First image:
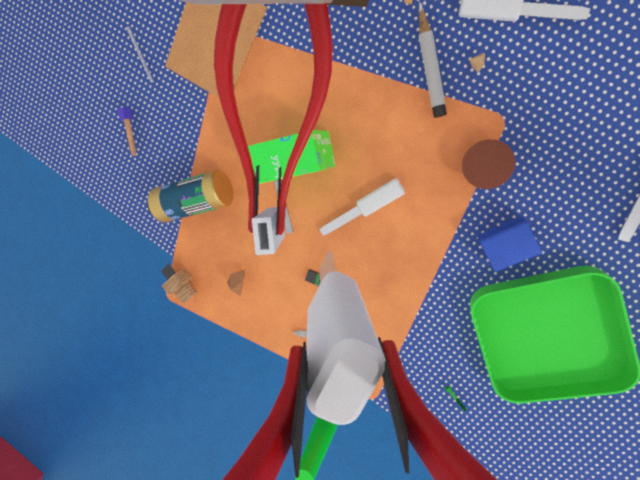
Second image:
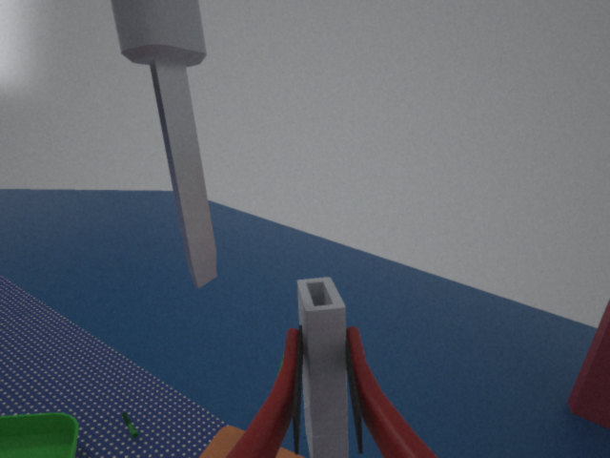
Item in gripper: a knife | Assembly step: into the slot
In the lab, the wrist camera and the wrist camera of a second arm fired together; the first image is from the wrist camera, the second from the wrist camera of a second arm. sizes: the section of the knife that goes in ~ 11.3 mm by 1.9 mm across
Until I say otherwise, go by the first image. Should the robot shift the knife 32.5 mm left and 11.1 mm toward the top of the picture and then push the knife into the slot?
Not yet. Swing the knife's back end 2.8° left, pivoting on its leading end. Turn it 30.5° counterclockwise, as seen from its back end. Then make that move, and guide it straight in.
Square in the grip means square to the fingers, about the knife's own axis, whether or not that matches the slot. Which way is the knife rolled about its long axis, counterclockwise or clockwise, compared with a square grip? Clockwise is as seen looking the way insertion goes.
clockwise
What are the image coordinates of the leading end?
(325, 257)
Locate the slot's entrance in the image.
(263, 236)
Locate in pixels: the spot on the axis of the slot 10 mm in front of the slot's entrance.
(260, 239)
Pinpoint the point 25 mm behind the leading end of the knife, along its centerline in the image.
(327, 271)
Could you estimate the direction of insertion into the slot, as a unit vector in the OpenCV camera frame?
[0.04, -0.19, 0.98]
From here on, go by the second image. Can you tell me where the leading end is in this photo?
(206, 282)
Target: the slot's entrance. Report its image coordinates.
(319, 292)
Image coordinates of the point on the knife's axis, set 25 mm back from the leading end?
(192, 199)
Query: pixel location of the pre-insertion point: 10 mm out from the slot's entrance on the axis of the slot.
(317, 257)
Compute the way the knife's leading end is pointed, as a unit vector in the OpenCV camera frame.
[0.10, 0.96, 0.25]
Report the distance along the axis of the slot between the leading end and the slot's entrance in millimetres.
0.2 mm
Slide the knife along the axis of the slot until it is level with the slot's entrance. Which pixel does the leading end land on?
(206, 282)
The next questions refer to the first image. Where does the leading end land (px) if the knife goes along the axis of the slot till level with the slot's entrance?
(325, 257)
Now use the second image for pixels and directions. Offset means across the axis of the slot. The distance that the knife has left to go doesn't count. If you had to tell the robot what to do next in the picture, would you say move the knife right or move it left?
I'd say move it right.
